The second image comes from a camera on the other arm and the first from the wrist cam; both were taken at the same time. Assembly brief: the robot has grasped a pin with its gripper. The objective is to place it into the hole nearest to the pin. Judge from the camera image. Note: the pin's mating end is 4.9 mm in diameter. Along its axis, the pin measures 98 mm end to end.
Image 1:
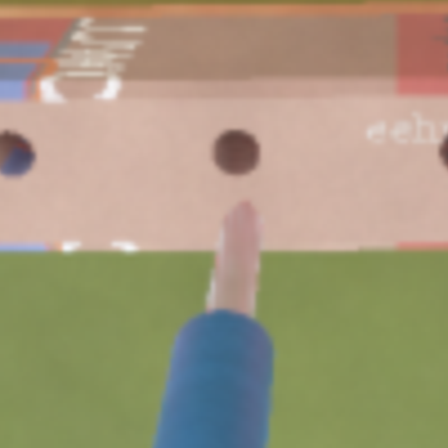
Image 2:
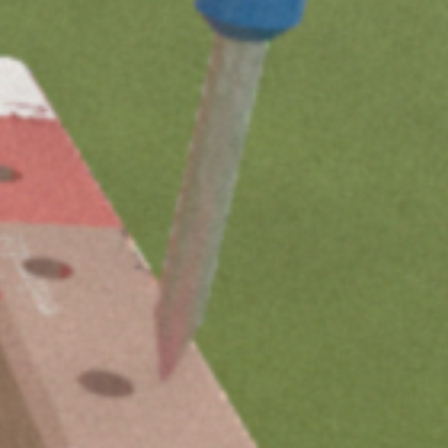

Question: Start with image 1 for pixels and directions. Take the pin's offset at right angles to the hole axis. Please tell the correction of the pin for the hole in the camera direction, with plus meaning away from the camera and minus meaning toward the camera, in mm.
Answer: -5.7 mm
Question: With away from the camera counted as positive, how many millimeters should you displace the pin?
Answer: -5.7 mm
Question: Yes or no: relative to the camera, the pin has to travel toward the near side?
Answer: Yes
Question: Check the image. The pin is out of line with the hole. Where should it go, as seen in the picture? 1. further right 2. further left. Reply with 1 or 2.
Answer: 2
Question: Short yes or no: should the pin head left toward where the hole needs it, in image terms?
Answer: Yes
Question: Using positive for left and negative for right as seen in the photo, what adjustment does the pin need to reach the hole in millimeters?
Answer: +2.6 mm
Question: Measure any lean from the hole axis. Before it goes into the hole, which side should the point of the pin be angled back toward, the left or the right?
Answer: It should be angled back toward the right.
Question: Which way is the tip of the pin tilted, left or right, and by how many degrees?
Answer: Left, 2.2 degrees
